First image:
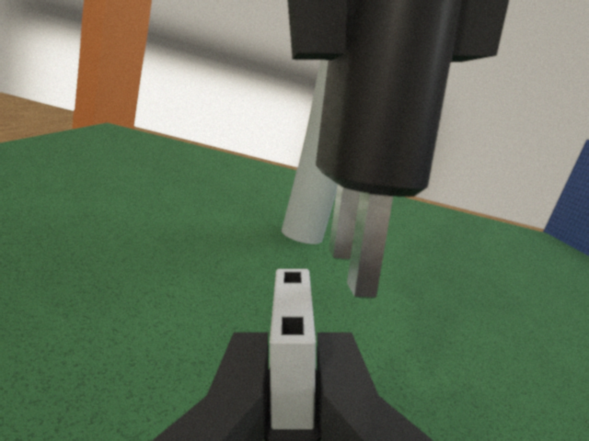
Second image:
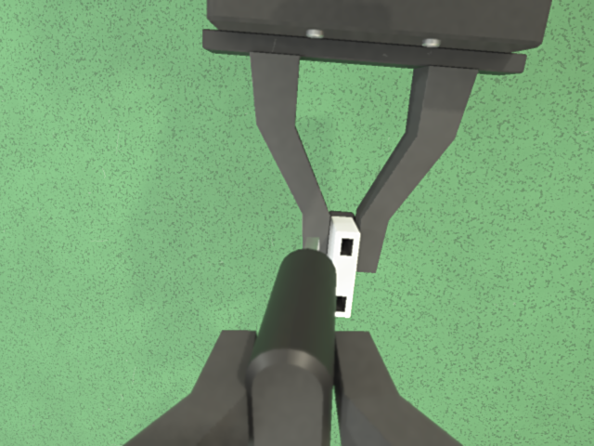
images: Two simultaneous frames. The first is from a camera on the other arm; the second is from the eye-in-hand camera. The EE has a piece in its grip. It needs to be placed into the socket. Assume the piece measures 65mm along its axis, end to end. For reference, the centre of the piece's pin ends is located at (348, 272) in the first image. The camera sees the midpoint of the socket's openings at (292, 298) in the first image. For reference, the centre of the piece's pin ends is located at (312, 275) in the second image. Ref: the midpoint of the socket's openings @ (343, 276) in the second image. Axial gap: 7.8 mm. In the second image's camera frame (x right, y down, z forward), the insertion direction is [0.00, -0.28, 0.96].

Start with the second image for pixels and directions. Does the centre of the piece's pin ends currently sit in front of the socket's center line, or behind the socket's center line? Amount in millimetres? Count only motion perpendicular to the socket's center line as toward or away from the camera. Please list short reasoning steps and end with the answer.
The second image: tip at (312, 275), socket at (343, 276)
The first image: tip at (348, 272), socket at (292, 298)
Let g be the gap along the axis, d the offset away from the second image's camera, and s the offset to the right in the second image
s ≈ -10.4 mm
In the second image it looks -3.0 mm out along the axis: 0.42 g + 0.9 d + 0.08 s = -3.0
In the first image it looks 5.5 mm out along the axis: 0.88 g + 0.45 d - 0.13 s = 5.5
Solving: g = 7.8 mm, d = -6.1 mm
So: In front, 6.1 mm

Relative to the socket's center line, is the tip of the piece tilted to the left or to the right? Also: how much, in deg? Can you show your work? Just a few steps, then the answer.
Tip at (312, 275)
50 mm back along its center line: (295, 383)
If it were straight, that would be at (322, 369)
The difference has a component of 29.8 px to the left
At about 4.54 px/mm, that's 29.8 / 4.54 = 6.6 mm
Its rear end leans asin(6.6 / 50) = 8° that way, so its tip points to the right
So: Right, 8°

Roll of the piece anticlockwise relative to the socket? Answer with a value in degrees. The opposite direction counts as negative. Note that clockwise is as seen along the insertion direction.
4

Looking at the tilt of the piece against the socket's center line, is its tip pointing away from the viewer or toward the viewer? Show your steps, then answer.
Tip at (312, 275)
50 mm back along its center line: (295, 383)
If it were straight, that would be at (322, 369)
The difference has a component of 11.4 px away from the viewer
At about 3.9 px/mm, that's 11.4 / 3.9 = 2.9 mm
Its rear end leans asin(2.9 / 50) = 3° that way, so its tip points toward the viewer
So: Toward
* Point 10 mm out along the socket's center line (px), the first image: (292, 256)
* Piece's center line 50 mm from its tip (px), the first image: (386, 15)
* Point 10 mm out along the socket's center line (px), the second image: (347, 288)
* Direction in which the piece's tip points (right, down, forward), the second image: [0.11, -0.36, 0.93]
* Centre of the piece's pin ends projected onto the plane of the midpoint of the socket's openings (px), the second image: (311, 266)
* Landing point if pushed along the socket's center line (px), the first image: (346, 305)
